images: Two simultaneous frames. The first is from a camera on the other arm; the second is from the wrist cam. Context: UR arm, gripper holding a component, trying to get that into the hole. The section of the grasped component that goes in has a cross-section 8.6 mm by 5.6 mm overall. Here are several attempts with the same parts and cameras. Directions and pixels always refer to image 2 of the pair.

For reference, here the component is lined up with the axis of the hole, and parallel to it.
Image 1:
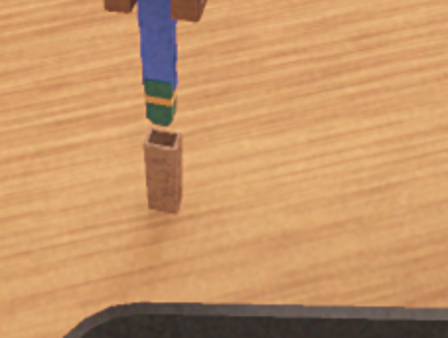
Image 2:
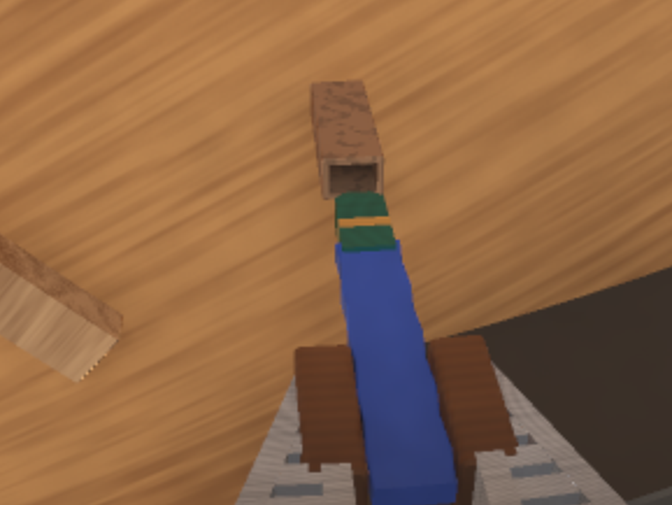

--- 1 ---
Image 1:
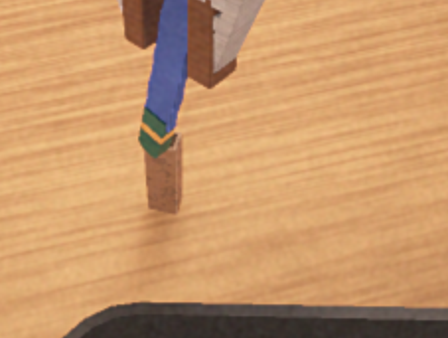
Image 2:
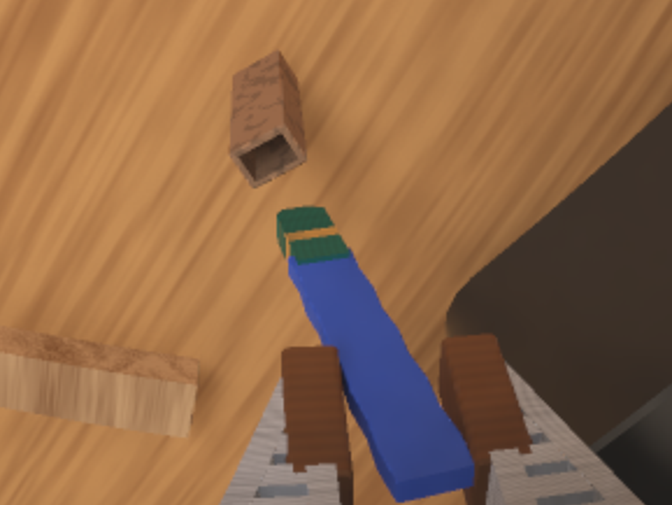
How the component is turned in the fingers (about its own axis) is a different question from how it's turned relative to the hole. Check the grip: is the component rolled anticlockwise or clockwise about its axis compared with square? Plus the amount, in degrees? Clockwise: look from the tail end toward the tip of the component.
0.3° anticlockwise
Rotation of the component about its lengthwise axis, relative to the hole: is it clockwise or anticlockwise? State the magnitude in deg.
28.8° clockwise
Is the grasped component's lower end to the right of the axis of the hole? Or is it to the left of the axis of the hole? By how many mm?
4.2 mm right
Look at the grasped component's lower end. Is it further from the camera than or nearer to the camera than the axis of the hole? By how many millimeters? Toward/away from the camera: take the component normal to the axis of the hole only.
9.4 mm further
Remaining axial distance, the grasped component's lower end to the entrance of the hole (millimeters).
4.8 mm

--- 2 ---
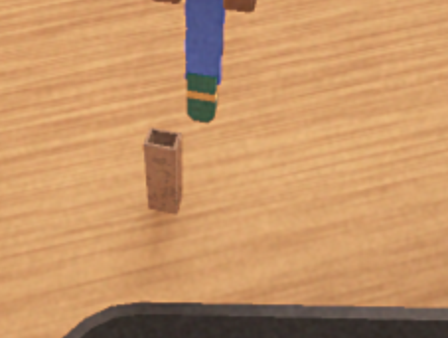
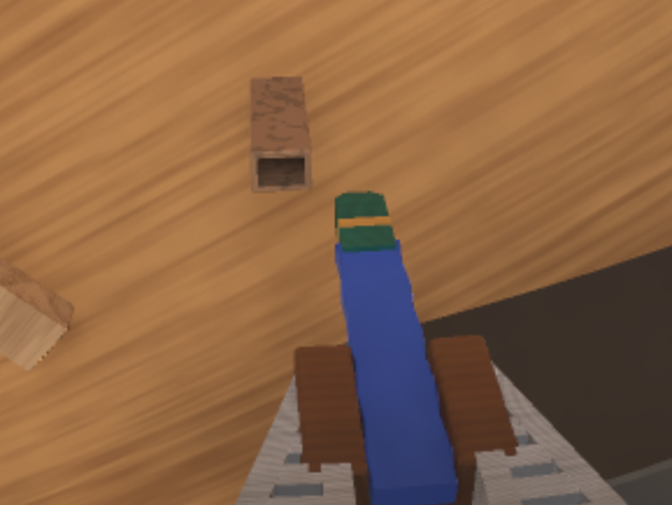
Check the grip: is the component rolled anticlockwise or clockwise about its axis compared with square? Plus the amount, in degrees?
0.0°
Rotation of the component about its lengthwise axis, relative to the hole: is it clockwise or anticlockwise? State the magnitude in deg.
0.0°
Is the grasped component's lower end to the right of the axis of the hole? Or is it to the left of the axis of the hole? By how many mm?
13.2 mm right
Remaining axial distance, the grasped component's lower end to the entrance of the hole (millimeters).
12.6 mm

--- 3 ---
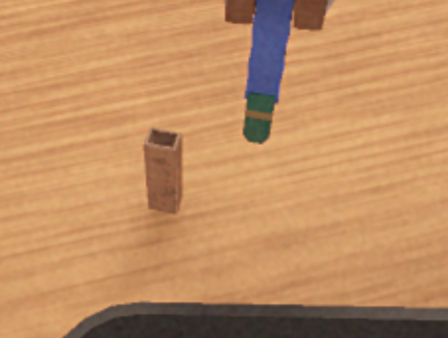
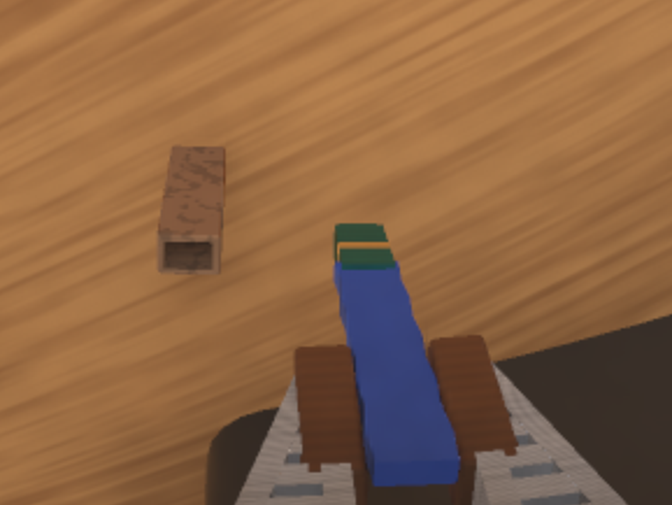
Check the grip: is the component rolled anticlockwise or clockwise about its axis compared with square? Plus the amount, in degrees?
3.6° clockwise
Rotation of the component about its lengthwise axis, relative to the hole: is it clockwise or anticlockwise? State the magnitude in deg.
0.1° clockwise
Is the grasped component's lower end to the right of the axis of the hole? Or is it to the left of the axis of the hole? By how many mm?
30.7 mm right
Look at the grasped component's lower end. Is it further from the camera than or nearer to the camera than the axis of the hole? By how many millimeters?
4.6 mm nearer
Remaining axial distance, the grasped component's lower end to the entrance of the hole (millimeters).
0.5 mm

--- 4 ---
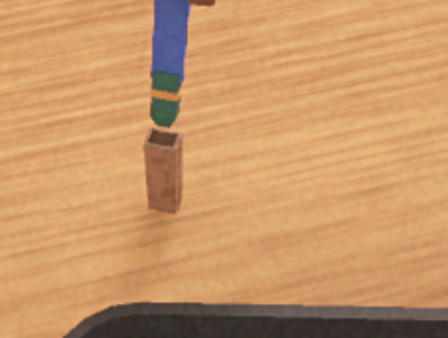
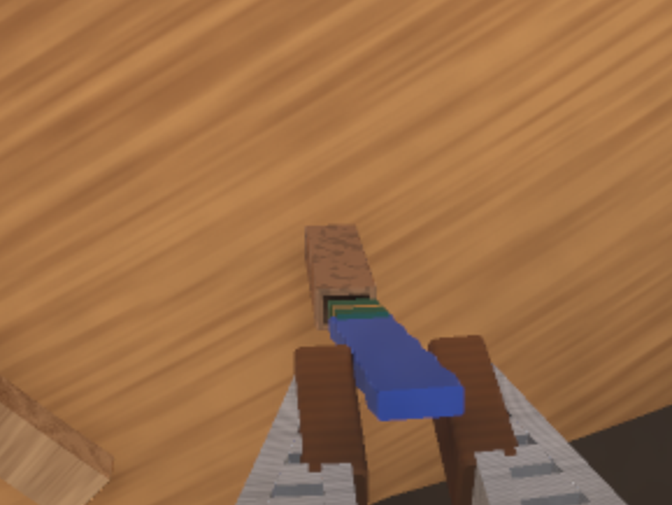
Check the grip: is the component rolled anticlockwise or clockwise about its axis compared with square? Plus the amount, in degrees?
1.1° clockwise
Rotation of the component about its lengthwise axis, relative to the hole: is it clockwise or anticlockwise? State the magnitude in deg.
0.6° clockwise
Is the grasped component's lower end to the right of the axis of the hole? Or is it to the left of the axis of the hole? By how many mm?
0.5 mm right
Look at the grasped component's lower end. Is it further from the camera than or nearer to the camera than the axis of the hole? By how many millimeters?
1.7 mm nearer
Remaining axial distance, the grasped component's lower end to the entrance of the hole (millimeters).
5.0 mm

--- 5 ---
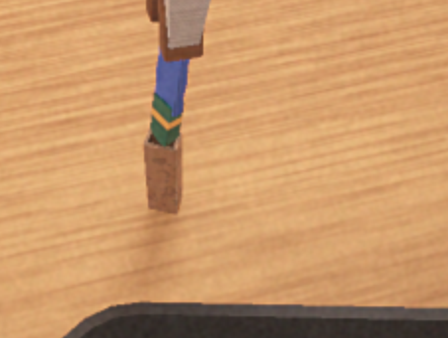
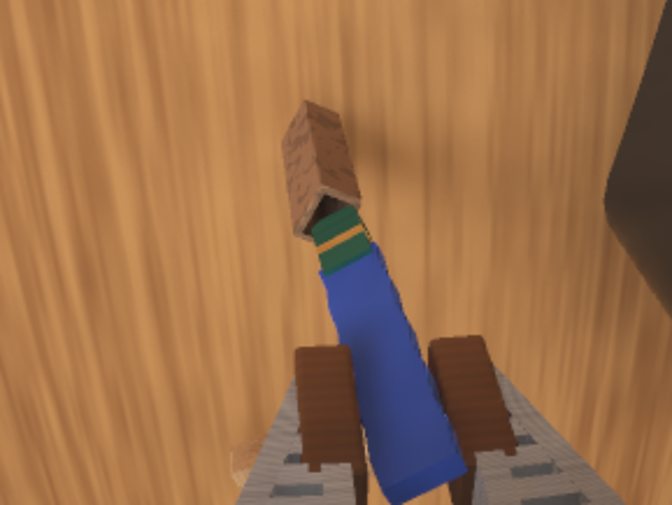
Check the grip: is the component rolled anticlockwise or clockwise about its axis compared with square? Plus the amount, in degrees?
26.6° anticlockwise
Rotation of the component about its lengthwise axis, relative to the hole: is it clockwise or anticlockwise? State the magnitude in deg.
36.5° clockwise
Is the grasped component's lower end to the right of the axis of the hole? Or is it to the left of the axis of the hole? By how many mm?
1.4 mm right
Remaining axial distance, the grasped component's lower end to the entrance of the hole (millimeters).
0.4 mm
